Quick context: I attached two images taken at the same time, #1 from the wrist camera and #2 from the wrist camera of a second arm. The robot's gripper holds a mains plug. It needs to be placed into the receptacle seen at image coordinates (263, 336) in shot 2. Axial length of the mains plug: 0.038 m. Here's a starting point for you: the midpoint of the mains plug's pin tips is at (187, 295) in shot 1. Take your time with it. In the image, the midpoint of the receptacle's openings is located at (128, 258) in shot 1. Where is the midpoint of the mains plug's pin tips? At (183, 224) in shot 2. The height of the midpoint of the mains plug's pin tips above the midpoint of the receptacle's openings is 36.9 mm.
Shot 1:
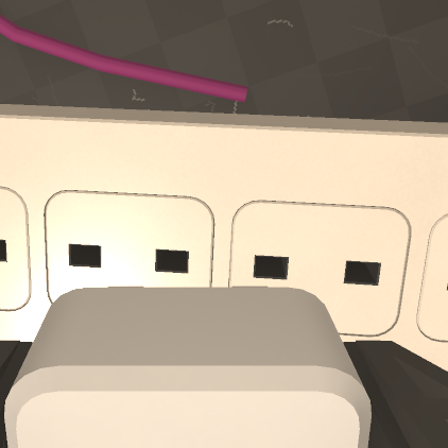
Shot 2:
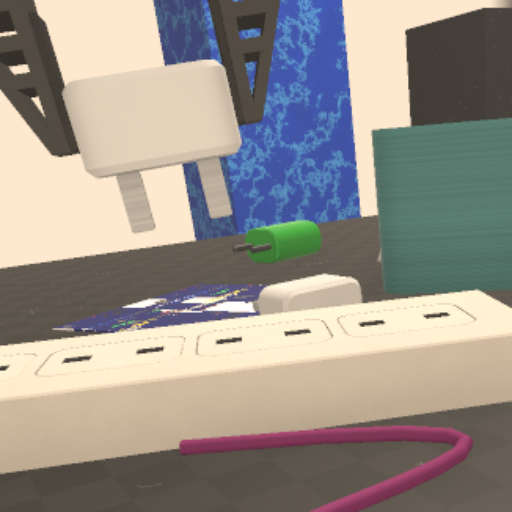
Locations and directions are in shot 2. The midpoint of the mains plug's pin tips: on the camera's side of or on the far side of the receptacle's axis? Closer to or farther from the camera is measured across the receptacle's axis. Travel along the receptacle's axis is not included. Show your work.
Shot 2: leading end at (183, 224), receptacle at (263, 336)
Shot 1: leading end at (187, 295), receptacle at (128, 258)
Let g be the gap along the axis, d the offset away from shot 2's camera, and s the offset to the right in shot 2
s ≈ -18.1 mm
In shot 2 it looks 33.8 mm out along the axis: 0.97 g + 0.23 d + 0.01 s = 33.8
In shot 1 it looks 1.1 mm out along the axis: 0.42 g + 0.82 d + 0.39 s = 1.1
Solving: g = 37.2 mm, d = -9.1 mm
=> Camera's side
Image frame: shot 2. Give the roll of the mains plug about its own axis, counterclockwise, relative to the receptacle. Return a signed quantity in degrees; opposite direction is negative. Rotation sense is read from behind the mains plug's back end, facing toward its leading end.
2
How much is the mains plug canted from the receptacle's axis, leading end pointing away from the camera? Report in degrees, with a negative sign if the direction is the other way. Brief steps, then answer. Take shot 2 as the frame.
If it were straight, the mains plug would be seen about 85° from end-on
It's seen about 88° from end-on
Its back end leans 88 - 85 = 3° away from the camera, so its leading end points towards the camera
=> -3
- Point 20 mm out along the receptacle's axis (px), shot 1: (110, 293)
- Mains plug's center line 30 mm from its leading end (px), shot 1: (187, 407)
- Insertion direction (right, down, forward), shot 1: [0.09, -0.26, 0.96]
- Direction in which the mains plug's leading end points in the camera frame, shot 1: [0.00, -0.31, 0.95]
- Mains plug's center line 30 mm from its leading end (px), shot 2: (152, 108)
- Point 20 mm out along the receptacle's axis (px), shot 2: (254, 272)
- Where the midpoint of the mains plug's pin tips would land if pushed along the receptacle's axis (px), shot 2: (206, 350)
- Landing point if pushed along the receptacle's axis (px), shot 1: (200, 228)
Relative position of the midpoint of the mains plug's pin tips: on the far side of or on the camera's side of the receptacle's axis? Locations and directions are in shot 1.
Camera's side
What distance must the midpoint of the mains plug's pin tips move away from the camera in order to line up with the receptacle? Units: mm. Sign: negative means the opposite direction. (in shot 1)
14.0
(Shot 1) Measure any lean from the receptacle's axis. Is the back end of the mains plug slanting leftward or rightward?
It slants rightward.
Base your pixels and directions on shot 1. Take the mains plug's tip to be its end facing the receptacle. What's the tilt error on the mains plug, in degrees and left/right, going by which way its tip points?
5° left
